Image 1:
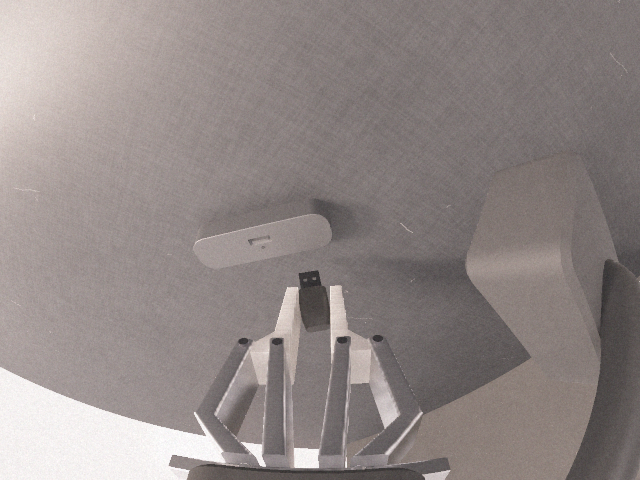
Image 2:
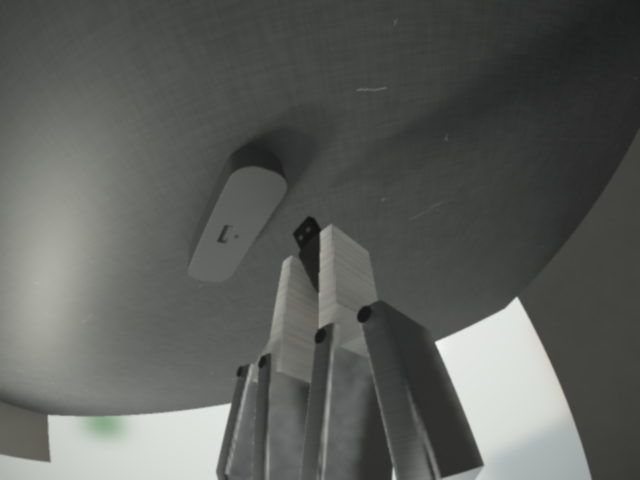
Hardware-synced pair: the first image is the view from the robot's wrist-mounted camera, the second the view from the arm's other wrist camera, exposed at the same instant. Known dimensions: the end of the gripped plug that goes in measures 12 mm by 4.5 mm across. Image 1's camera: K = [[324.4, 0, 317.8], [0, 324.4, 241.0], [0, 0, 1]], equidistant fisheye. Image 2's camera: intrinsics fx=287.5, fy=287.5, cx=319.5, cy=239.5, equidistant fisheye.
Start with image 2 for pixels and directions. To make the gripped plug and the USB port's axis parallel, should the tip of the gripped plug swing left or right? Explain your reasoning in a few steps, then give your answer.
Tip at (303, 225)
10 mm back along its center line: (311, 242)
If it were straight, that would be at (308, 242)
The difference has a component of 3.4 px right
At about 2.28 px/mm, that's 3.4 / 2.28 = 1.5 mm
Its rear end leans asin(1.5 / 10) = 9° that way, so its tip points left
So: Right

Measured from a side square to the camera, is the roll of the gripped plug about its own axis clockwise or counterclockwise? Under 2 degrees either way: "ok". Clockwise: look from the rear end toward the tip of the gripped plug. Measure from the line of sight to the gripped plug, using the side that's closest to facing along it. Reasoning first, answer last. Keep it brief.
Across its tip, its midline runs from (295, 234) to (311, 216)
Square to the camera, that would run from (291, 231) to (314, 219)
So it's rolled about 31° counterclockwise
So: Counterclockwise

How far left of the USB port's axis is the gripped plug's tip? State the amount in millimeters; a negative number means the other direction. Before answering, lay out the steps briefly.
Tip at (303, 225), USB port at (225, 234)
Gap along the axis ≈ 4.5 mm
Pushed straight in, it lands at (301, 218)
Its miss has a component of 77.5 px right
Scale that way ≈ 2.17 px/mm
Offset = 77.5 / 2.17 = 35.7 mm
So: -35.7

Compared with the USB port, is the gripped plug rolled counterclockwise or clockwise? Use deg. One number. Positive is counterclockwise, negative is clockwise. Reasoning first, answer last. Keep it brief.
Across its tip, its midline runs from (295, 234) to (311, 216)
Matched to the USB port, that would run from (296, 234) to (309, 216)
So it's rolled about 9° clockwise
So: -9
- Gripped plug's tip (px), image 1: (308, 273)
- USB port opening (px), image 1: (259, 240)
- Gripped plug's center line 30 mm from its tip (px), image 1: (316, 318)
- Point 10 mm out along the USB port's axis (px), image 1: (258, 253)
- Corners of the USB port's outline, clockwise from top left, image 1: (247, 239), (269, 235), (271, 241), (250, 246)
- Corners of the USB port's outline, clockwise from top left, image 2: (225, 224), (235, 226), (226, 243), (216, 242)
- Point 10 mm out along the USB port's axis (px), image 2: (227, 251)
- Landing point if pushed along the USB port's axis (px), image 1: (308, 267)
